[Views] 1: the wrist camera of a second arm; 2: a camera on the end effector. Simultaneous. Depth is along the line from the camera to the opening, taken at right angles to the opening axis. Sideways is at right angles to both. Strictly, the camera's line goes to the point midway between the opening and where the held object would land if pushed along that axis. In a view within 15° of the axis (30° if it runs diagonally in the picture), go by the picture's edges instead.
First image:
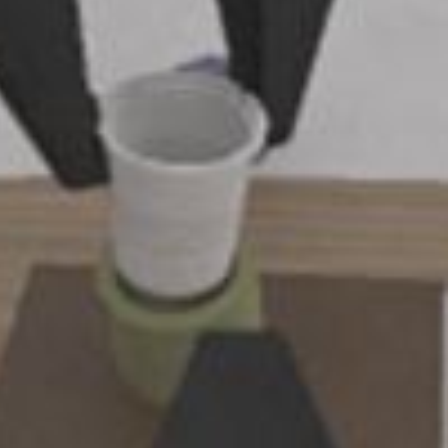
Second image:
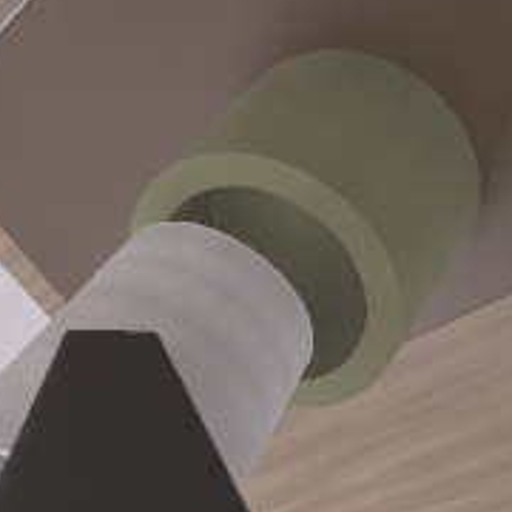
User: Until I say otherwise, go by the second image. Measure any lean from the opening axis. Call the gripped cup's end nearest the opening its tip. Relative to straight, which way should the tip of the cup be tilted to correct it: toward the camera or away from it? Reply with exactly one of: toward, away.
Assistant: away
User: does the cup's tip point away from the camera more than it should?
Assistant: no
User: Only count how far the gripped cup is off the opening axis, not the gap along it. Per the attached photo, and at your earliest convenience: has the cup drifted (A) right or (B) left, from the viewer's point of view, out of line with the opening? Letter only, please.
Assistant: B
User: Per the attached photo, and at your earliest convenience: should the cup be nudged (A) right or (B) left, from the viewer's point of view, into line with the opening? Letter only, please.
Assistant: A
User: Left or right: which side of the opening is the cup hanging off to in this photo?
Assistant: left
